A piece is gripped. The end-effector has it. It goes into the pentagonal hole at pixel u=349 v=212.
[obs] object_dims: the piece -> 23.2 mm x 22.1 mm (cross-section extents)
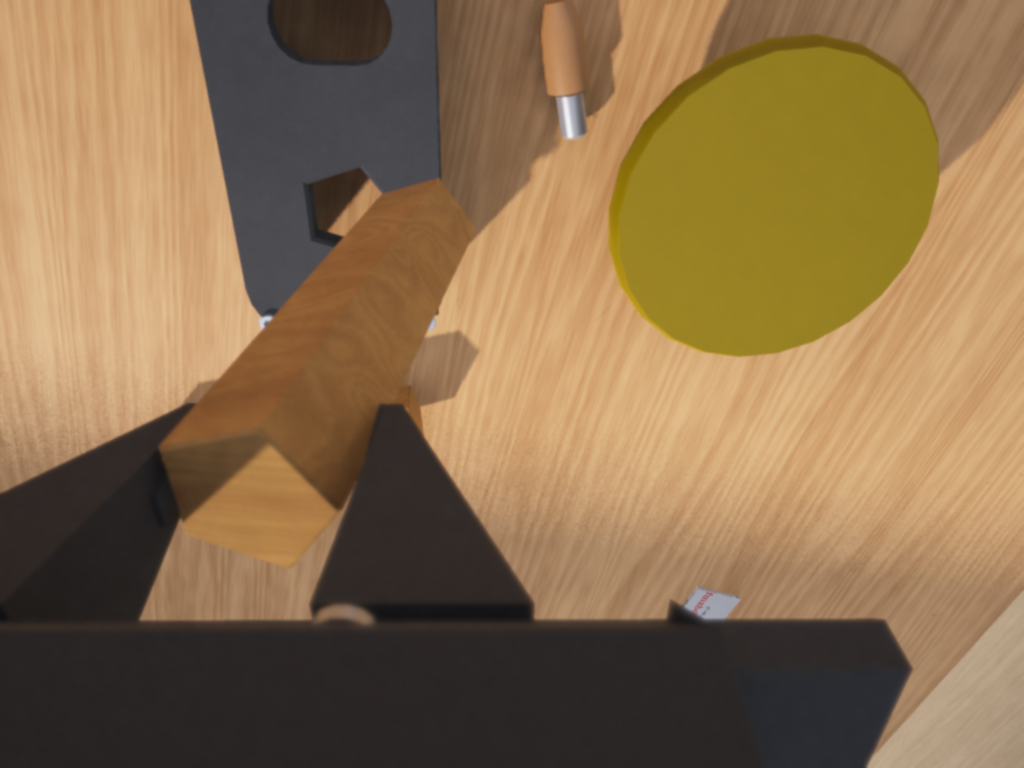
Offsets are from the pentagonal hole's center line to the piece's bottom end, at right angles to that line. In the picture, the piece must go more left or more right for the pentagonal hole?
More left

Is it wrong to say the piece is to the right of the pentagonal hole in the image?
No

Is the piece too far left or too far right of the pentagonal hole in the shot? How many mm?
Right, 19 mm

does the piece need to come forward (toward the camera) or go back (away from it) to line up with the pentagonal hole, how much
back, 13 mm

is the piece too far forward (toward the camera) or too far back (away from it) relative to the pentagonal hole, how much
too far forward, 13 mm

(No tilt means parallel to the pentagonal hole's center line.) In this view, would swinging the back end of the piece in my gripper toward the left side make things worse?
Yes

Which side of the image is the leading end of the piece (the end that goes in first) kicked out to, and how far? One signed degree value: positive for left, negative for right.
-10.7°
